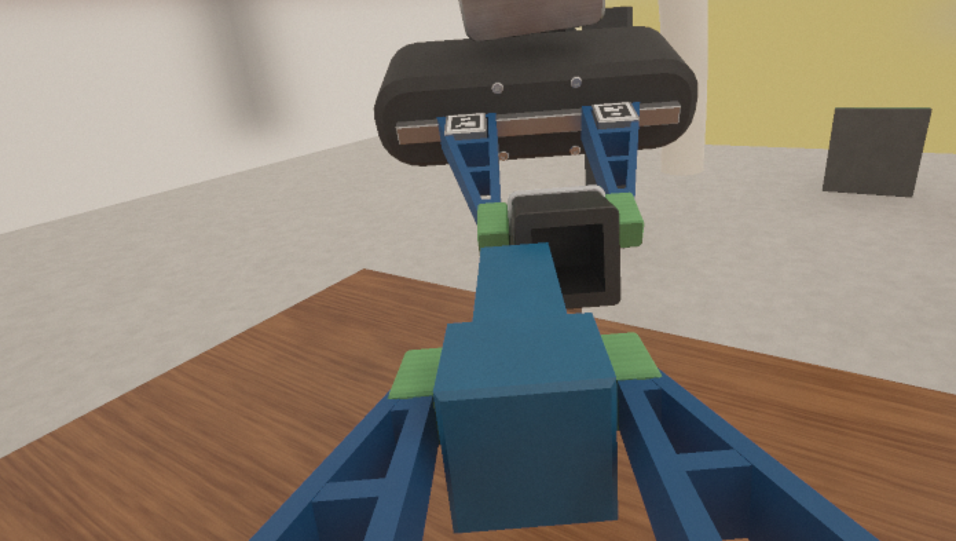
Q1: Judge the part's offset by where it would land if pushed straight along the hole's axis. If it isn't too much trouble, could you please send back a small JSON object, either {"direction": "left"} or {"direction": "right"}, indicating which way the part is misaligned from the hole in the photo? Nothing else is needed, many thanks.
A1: {"direction": "left"}

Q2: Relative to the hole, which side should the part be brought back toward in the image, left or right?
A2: Right

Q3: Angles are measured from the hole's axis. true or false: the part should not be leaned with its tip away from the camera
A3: false

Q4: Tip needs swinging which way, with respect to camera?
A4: Away from the camera.
